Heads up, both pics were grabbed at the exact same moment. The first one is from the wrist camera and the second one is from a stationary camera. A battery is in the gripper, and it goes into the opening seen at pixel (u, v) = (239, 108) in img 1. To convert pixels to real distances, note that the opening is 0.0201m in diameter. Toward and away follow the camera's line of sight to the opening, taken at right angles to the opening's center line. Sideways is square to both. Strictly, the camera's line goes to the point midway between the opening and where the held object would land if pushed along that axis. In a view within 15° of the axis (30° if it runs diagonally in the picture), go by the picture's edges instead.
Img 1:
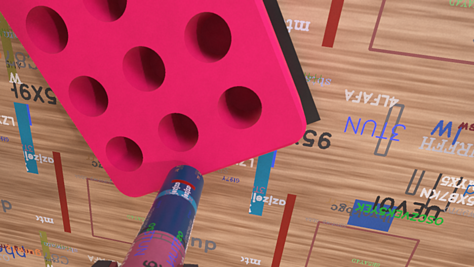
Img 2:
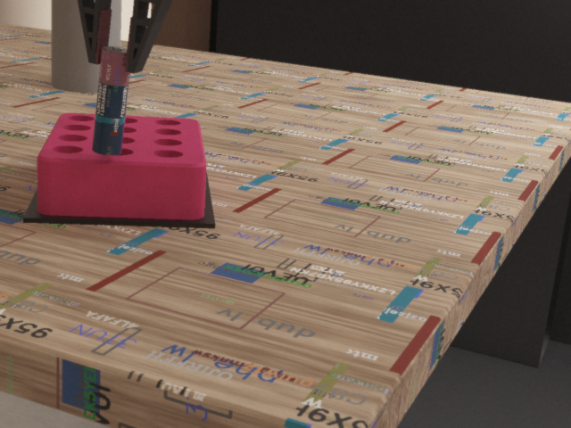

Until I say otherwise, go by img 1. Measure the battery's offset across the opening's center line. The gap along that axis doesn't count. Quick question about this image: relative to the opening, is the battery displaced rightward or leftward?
It's displaced leftward.
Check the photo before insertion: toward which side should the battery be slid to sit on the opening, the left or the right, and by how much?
The right, 6.5 mm
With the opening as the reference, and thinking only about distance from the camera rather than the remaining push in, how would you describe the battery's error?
Further from the camera than the target
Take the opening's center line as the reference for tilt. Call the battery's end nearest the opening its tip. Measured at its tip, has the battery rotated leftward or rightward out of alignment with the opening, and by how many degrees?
Leftward, 5°
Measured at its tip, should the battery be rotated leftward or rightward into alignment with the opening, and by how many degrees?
Rightward, 5°
